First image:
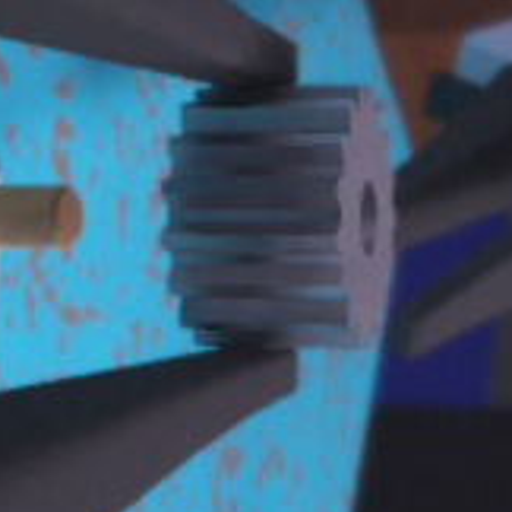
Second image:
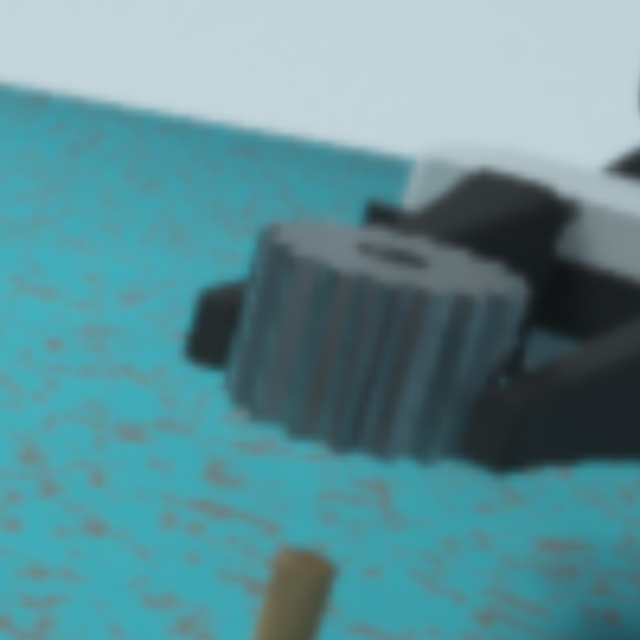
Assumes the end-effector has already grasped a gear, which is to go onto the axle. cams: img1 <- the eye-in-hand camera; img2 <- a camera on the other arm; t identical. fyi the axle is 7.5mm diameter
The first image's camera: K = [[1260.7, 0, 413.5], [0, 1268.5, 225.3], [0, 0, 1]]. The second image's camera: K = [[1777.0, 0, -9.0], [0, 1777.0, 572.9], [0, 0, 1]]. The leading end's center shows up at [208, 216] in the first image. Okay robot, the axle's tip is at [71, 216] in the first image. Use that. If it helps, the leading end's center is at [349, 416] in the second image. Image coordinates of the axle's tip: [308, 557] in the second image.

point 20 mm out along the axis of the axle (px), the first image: [228, 215]
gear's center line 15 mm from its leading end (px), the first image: [334, 217]
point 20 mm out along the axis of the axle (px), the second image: [356, 396]
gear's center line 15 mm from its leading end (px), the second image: [384, 290]
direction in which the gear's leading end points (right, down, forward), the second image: [-0.18, 0.90, 0.40]
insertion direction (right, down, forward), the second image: [-0.21, 0.91, 0.36]
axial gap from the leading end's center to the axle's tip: 17 mm
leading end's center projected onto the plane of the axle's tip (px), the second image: [307, 556]
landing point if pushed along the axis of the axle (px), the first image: [71, 217]
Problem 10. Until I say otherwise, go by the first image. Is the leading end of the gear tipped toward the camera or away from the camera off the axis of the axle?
toward
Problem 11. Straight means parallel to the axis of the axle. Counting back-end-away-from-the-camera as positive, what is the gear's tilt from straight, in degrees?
3 degrees
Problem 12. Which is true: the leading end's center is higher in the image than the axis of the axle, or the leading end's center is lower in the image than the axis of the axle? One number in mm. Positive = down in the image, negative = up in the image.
0
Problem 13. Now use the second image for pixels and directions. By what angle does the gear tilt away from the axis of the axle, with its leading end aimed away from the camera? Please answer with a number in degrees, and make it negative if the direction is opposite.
+3
